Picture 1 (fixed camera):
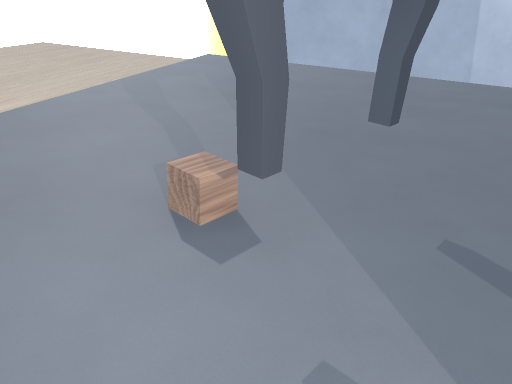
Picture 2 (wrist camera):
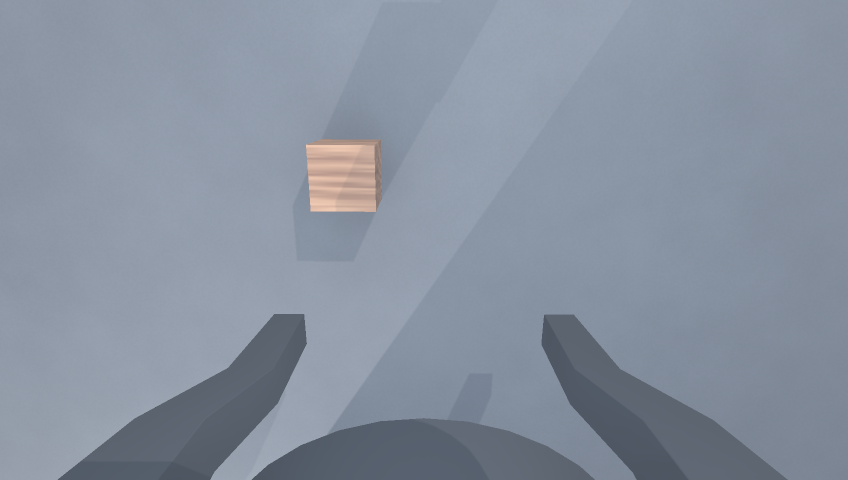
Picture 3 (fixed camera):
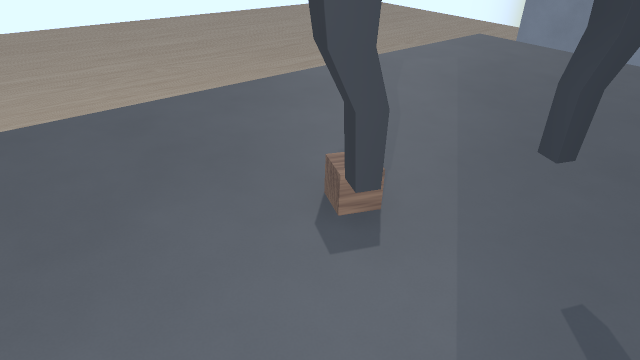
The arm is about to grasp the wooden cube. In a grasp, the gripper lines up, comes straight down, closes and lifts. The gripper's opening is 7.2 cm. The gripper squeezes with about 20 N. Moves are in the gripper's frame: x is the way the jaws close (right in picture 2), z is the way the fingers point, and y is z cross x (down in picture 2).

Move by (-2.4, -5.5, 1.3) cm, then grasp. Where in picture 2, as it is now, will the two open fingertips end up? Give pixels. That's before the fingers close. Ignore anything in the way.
(220, 142) and (464, 142)

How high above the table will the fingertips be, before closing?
2.3 cm

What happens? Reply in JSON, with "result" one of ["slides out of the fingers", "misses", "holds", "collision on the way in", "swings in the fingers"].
{"result": "misses"}

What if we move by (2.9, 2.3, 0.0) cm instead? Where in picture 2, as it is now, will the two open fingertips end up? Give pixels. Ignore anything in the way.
(401, 393) and (626, 393)

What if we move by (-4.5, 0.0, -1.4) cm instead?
(129, 353) and (392, 354)

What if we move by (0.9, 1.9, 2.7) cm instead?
(353, 339) and (544, 339)

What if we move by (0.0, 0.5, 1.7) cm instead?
(319, 318) and (528, 318)

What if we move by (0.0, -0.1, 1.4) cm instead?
(316, 305) and (531, 306)
